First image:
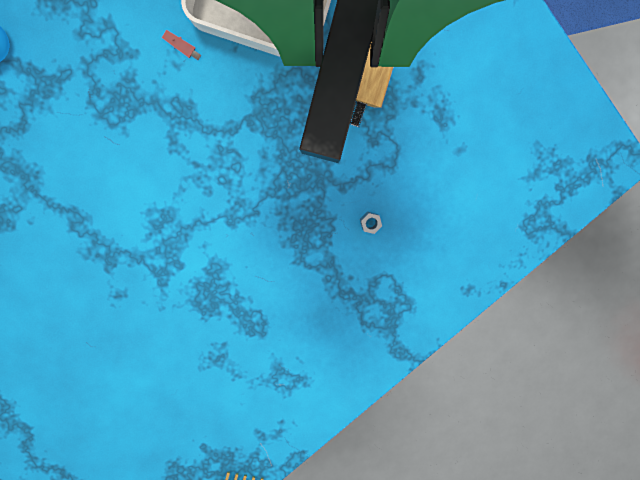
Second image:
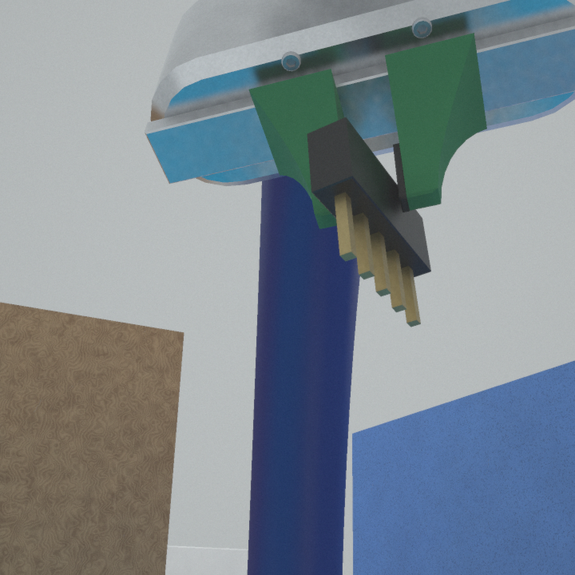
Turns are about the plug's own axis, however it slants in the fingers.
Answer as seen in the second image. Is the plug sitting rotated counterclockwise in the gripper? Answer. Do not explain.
Yes
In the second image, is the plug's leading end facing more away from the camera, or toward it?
Toward
